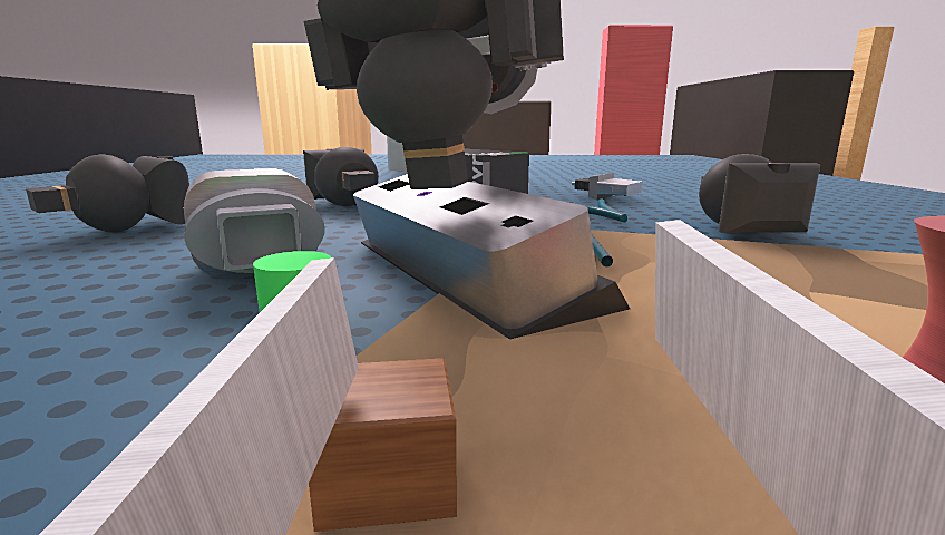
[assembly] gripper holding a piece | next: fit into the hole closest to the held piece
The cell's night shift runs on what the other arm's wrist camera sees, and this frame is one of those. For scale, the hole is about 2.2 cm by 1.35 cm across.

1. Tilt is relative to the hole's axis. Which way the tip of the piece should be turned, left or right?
It should be turned to the right.
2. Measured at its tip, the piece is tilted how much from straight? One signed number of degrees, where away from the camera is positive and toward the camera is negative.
-4.2°
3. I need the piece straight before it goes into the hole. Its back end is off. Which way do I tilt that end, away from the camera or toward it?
Toward the camera.
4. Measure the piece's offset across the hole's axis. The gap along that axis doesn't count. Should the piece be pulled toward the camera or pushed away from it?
pushed
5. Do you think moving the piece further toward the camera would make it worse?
Yes
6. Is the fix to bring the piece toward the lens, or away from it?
Away from the lens, 4 mm.
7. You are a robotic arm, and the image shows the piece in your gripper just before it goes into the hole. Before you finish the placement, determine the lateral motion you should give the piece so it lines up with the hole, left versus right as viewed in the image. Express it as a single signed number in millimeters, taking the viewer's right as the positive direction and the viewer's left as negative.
+8 mm
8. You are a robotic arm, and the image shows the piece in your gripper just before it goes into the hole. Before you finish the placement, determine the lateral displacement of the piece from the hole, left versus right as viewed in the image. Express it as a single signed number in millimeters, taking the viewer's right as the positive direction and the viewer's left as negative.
-8 mm
